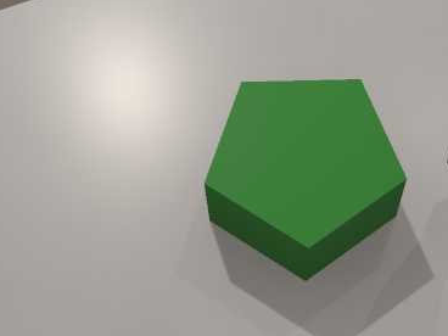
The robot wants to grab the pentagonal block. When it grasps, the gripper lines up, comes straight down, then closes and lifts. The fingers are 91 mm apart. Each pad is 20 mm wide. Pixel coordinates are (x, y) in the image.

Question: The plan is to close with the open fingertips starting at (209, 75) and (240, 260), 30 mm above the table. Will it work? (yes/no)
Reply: no
